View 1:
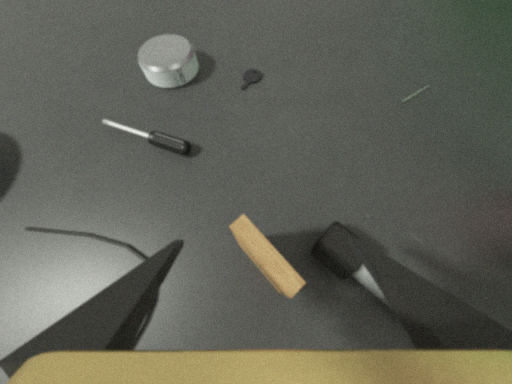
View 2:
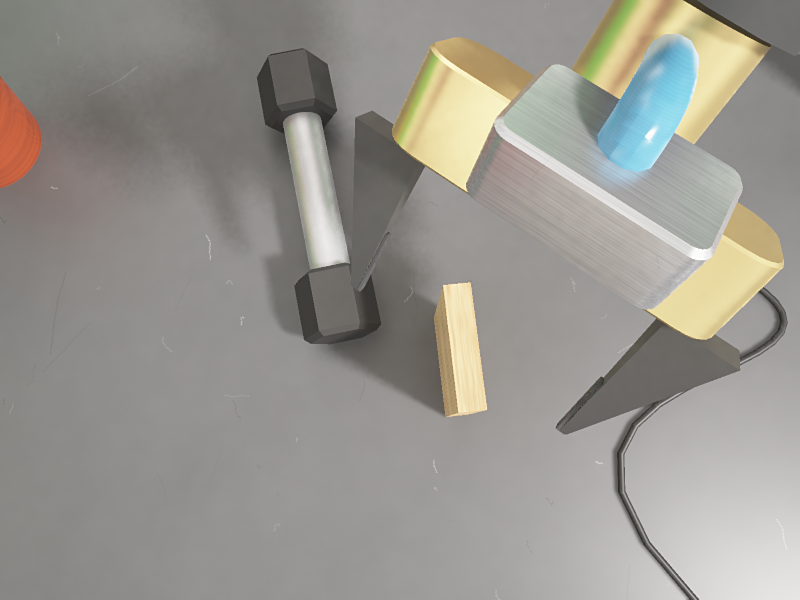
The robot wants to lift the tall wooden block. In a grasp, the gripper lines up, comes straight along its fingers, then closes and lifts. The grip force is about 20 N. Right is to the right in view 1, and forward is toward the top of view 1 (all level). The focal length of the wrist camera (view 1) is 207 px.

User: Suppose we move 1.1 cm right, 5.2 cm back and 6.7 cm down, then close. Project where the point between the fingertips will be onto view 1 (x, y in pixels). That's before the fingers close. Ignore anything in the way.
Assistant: (277, 315)

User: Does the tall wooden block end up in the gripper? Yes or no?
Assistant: No

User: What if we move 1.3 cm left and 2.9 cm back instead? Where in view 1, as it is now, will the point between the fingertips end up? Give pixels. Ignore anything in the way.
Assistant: (244, 288)

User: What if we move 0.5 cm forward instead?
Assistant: (265, 232)
